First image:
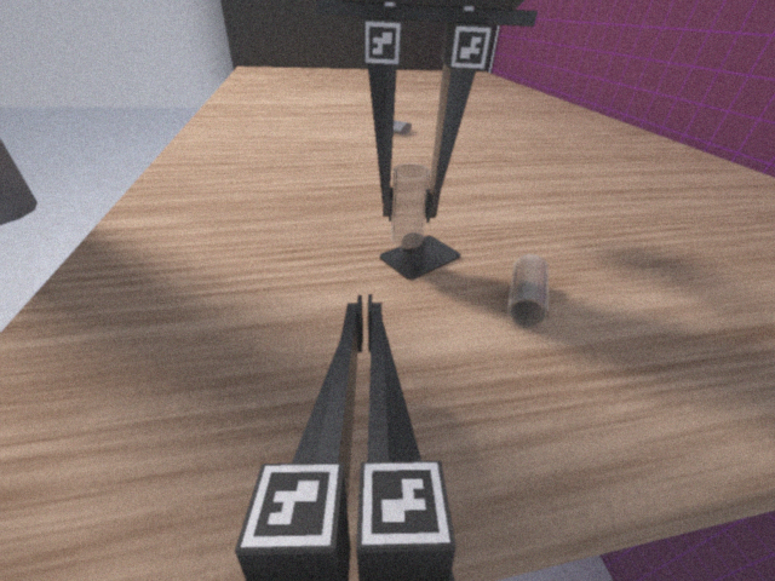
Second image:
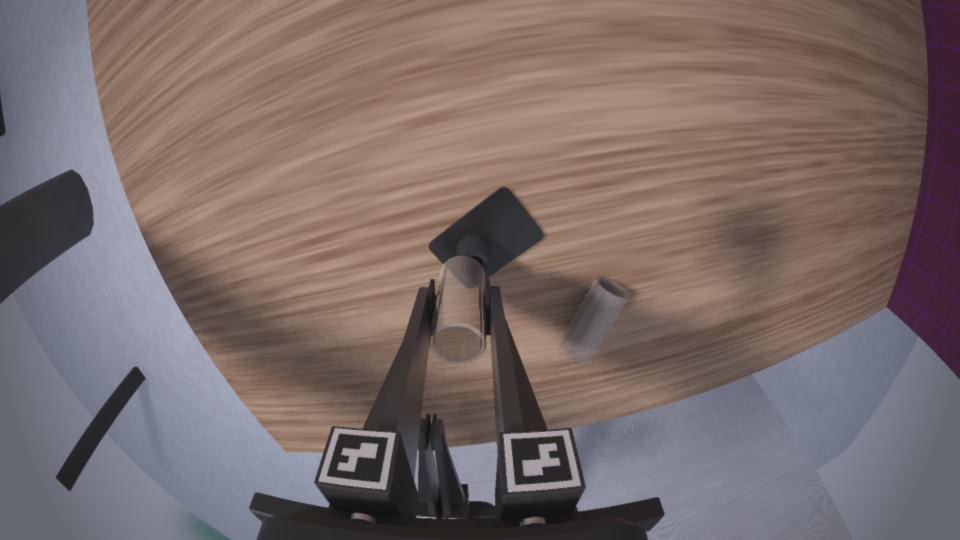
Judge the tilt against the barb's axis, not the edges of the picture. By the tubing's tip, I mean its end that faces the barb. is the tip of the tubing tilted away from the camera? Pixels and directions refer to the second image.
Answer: no

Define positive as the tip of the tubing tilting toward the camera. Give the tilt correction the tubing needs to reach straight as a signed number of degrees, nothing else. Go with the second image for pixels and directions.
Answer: -3

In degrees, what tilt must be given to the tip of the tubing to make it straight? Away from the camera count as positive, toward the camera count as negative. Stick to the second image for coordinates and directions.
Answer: +3°

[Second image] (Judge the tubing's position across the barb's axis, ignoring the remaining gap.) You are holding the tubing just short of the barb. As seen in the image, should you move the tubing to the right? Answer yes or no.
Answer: Yes

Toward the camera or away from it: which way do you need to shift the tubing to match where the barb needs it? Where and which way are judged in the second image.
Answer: Toward

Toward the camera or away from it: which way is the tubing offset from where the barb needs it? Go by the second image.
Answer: Away

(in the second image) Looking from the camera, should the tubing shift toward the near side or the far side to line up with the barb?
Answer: Near side
